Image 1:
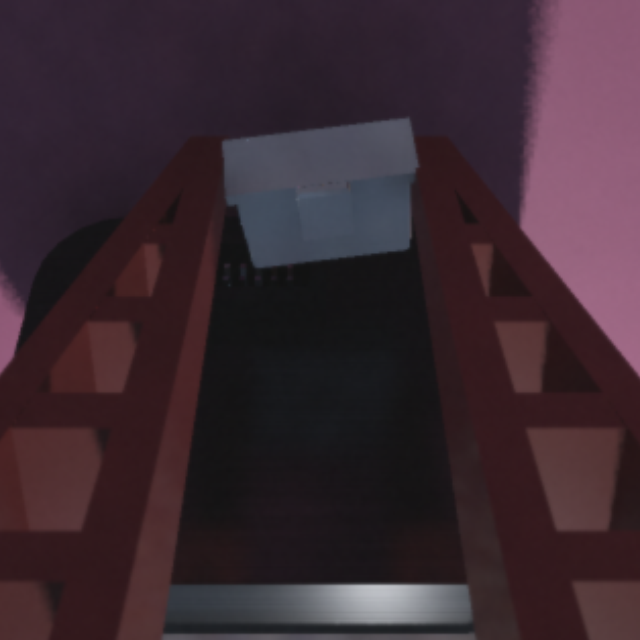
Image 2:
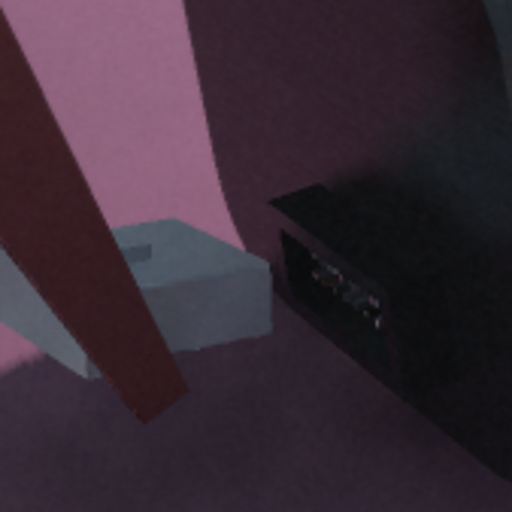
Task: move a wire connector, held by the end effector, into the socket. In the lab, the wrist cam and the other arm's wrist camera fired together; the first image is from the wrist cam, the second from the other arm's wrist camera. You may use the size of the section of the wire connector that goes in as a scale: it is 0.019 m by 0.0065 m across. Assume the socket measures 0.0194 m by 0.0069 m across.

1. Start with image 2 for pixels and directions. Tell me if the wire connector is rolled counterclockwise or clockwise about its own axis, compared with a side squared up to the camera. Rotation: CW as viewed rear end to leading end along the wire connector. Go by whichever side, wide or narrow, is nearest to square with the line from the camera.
clockwise
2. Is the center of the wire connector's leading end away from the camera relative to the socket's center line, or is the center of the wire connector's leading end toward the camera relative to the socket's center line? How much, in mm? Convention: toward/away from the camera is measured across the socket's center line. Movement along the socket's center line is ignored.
away, 10.6 mm
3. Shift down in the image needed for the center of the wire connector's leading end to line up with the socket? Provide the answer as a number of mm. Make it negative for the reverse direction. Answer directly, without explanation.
5.4
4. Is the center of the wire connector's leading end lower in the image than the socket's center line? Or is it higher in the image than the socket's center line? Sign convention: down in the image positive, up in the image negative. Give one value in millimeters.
-5.4
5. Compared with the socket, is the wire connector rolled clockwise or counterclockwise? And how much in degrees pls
counterclockwise, 5°
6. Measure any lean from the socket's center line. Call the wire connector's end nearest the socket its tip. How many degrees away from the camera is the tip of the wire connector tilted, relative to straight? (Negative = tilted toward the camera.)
9°
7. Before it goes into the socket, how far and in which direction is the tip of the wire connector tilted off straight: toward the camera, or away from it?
9° away from the camera
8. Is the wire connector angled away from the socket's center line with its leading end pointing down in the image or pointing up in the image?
down
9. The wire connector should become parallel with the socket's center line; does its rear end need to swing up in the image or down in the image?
down
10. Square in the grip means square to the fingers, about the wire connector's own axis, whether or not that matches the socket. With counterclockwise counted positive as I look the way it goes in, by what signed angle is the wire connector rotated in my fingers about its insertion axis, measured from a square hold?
6°
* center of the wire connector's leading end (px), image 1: (329, 236)
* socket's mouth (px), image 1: (233, 264)
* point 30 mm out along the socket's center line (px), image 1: (216, 82)
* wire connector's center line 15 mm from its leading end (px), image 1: (320, 170)
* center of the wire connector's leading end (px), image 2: (222, 273)
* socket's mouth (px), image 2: (333, 298)
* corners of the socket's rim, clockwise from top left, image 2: (278, 225), (379, 302), (391, 375), (291, 294)
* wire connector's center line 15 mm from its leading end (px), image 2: (67, 301)
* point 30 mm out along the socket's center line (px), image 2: (4, 424)
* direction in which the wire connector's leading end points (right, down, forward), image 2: [0.84, -0.14, 0.52]
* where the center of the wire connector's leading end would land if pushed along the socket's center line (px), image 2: (274, 254)
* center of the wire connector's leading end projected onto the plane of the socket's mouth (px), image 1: (329, 263)
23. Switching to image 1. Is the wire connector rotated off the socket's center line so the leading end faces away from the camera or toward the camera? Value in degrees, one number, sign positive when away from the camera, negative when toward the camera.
12
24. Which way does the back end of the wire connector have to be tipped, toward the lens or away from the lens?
Away from the lens
